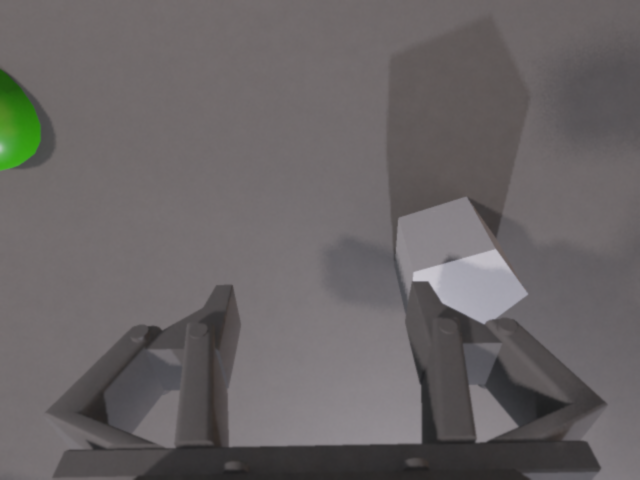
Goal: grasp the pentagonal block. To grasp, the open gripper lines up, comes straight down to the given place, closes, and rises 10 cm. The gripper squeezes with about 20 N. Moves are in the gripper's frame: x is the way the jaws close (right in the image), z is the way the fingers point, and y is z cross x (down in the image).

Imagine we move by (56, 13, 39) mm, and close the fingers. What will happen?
It's held firmly, and lifts cleanly.

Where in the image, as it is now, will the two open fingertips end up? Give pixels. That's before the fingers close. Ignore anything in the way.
(393, 255) and (523, 252)

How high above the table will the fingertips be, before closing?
15 mm

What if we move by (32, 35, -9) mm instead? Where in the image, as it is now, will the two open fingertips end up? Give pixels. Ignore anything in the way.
(340, 392) and (493, 389)

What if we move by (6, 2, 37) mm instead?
(268, 237) and (406, 234)

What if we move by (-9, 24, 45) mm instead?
(241, 266) and (363, 264)

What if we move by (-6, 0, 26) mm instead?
(232, 252) and (378, 250)

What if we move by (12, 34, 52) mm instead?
(289, 271) and (404, 269)

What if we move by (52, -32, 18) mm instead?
(406, 183) and (586, 179)

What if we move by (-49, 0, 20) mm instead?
(106, 266) and (257, 263)
